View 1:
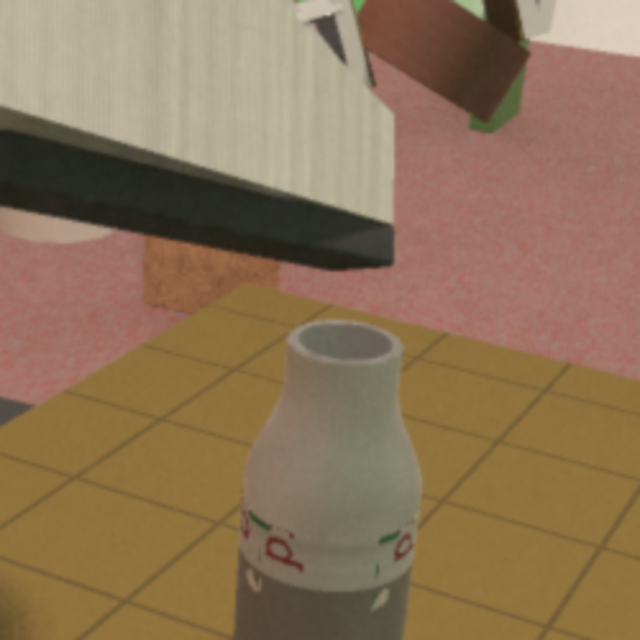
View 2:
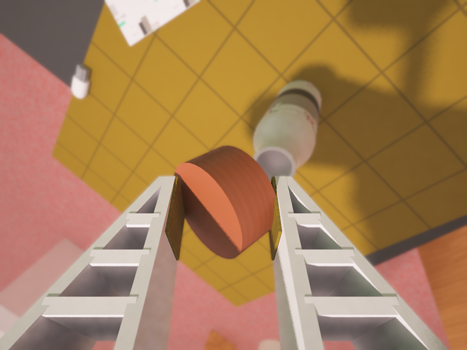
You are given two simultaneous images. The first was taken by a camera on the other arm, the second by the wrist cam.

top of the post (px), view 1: (345, 341)
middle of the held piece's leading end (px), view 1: (416, 79)
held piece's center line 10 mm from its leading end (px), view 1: (445, 30)
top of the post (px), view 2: (273, 166)
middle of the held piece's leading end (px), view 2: (239, 190)
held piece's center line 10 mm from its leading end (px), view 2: (215, 205)
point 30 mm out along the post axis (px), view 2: (261, 197)
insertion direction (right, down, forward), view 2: [0.31, -0.51, 0.80]
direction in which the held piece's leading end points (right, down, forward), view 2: [0.72, -0.40, 0.57]
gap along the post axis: 0.0621 m
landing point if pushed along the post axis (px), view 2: (275, 122)
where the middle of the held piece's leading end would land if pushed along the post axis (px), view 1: (383, 390)
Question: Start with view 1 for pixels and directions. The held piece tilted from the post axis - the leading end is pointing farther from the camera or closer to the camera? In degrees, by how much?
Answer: 10.8° closer
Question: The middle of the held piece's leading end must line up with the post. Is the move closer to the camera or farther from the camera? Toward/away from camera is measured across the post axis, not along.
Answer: farther
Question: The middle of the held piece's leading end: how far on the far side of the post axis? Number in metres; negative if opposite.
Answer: -0.0245
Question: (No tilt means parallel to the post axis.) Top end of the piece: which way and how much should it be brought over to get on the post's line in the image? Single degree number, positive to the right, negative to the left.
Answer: -26.0°
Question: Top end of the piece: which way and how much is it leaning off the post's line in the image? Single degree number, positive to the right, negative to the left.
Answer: 26.0°
